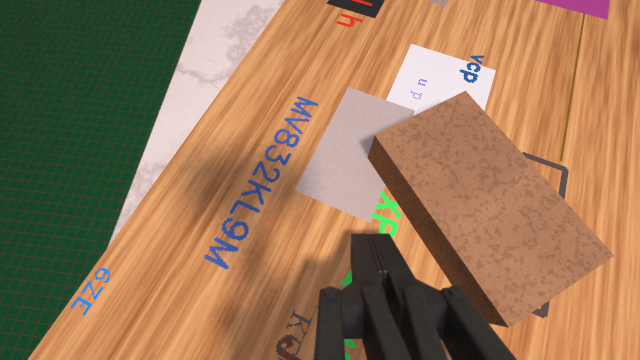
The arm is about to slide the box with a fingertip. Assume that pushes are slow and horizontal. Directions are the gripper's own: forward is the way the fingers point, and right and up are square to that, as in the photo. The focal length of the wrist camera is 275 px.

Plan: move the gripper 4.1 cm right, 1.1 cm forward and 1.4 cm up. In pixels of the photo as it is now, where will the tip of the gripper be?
(442, 213)

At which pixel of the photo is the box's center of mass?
(470, 198)

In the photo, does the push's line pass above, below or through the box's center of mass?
Through it

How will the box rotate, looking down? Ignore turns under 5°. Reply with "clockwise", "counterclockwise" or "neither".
neither
